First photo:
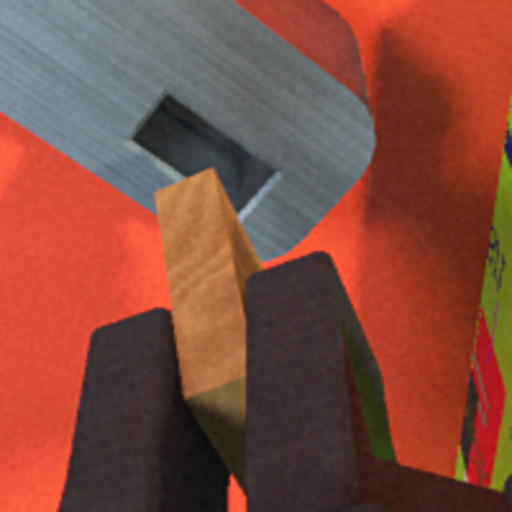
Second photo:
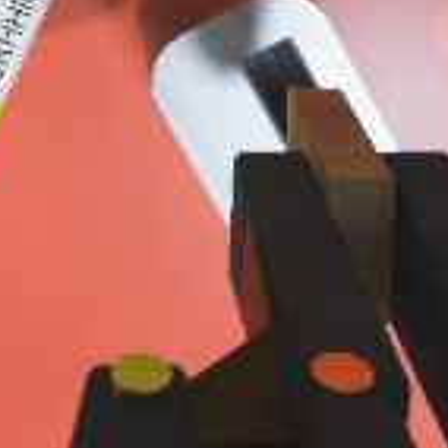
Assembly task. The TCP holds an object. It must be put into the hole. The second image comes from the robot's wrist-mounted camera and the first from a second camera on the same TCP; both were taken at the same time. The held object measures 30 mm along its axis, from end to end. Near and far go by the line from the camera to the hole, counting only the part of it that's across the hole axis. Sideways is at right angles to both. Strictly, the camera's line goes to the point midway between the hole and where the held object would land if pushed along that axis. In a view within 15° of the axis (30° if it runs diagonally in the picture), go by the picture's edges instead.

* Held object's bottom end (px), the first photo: (212, 234)
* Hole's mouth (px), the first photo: (204, 158)
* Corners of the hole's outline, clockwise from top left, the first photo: (167, 96), (276, 174), (238, 217), (130, 142)
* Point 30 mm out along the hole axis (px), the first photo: (196, 302)
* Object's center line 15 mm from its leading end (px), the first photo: (230, 326)
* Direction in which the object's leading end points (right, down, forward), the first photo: [-0.14, -0.67, 0.73]
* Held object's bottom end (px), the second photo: (312, 145)
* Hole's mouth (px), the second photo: (291, 98)
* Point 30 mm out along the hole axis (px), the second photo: (348, 218)
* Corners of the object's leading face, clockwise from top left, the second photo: (288, 86), (340, 87), (337, 204), (284, 202)
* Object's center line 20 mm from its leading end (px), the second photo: (341, 209)
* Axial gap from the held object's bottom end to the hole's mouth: 0.016 m
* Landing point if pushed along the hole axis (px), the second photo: (286, 89)
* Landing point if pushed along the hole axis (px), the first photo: (215, 165)
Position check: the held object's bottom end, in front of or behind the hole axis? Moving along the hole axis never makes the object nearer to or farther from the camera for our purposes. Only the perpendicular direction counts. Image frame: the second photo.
In front
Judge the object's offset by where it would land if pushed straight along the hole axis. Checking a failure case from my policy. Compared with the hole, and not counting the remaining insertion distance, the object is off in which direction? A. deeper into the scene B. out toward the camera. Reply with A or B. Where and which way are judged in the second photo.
B
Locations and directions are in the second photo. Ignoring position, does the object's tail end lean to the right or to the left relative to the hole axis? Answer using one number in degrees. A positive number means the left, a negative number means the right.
1
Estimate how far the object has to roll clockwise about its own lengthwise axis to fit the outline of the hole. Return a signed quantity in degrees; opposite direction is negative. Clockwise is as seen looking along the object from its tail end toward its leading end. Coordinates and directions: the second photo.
-30
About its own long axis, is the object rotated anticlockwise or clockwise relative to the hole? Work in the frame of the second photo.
Clockwise
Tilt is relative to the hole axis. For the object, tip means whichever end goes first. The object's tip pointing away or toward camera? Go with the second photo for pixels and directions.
away
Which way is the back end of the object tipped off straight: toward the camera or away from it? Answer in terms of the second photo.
The back end is tipped toward the camera.
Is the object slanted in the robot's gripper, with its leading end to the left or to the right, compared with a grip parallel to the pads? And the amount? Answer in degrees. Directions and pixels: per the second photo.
Right, 5°
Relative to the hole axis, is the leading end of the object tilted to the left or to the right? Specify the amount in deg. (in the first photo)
Left, 8°
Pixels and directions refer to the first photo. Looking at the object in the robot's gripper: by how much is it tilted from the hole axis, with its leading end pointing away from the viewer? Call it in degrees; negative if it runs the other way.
-6
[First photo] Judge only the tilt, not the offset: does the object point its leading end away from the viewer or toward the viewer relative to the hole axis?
Toward
